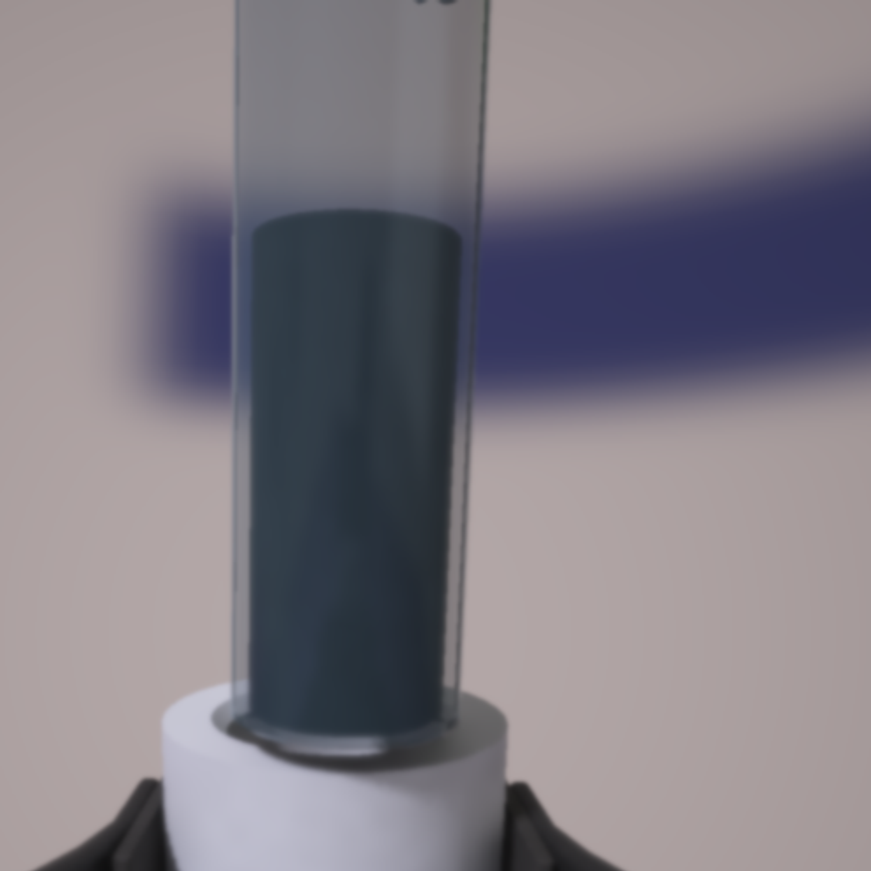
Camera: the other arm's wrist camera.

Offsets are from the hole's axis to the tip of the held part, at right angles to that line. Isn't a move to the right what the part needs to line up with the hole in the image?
No

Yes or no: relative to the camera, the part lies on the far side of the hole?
No

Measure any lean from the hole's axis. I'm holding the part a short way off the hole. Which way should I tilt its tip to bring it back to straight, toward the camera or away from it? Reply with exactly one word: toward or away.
away

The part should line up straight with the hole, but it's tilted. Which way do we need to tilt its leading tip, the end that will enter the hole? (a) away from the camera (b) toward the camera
a
